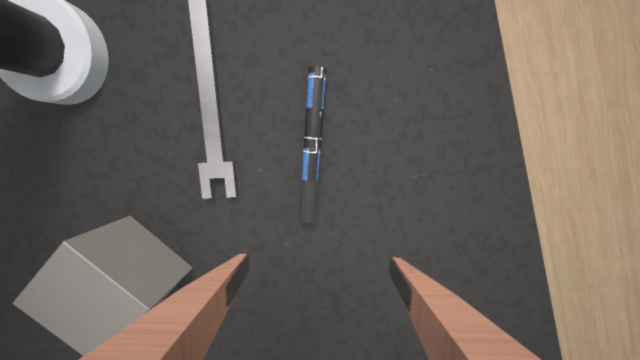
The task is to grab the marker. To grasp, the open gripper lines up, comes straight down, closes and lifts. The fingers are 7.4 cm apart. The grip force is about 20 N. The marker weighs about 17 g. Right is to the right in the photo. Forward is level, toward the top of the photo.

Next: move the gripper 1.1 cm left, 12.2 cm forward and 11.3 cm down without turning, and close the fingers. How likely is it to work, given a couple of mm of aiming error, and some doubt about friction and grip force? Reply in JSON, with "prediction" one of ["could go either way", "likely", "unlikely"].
{"prediction": "likely"}

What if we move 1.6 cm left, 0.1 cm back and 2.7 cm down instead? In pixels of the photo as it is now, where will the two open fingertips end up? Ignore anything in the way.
[236, 242] and [353, 245]

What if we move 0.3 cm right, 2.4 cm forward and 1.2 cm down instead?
[258, 211] and [390, 214]

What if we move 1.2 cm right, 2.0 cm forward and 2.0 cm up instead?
[260, 240] and [430, 244]

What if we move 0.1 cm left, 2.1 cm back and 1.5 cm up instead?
[240, 317] and [395, 321]
